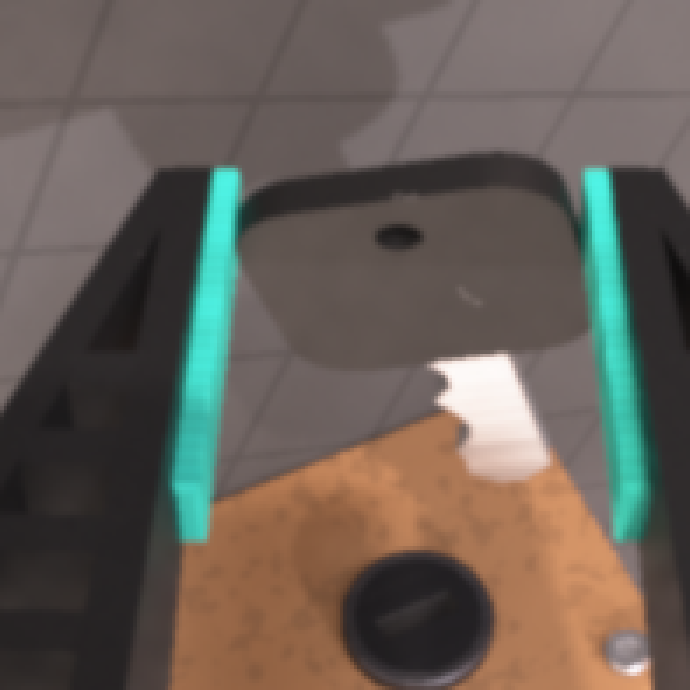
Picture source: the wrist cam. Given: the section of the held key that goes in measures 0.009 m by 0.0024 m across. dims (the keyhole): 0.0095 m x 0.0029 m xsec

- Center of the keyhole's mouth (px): (418, 615)
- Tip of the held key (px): (512, 469)
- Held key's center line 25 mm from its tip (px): (462, 361)
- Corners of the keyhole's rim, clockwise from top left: (376, 620), (449, 590), (459, 609), (386, 640)
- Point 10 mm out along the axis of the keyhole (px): (418, 576)
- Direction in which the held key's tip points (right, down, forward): [0.23, 0.52, 0.83]
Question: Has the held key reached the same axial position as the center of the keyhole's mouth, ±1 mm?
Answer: No
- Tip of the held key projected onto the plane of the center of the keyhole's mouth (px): (498, 604)
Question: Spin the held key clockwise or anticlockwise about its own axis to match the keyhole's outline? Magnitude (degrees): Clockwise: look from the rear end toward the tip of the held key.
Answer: 26° anticlockwise
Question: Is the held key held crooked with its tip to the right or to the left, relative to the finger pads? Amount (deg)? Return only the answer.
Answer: 13° right
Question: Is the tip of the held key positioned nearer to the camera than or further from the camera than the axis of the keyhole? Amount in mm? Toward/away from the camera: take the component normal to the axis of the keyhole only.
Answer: 2 mm further
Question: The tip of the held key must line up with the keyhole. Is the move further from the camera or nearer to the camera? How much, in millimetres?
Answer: 2 mm nearer
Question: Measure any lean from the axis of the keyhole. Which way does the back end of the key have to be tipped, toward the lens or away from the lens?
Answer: Away from the lens
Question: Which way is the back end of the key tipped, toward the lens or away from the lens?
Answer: Toward the lens
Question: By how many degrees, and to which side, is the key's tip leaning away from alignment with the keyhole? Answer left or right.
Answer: 13 degrees, right
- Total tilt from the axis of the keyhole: 15°
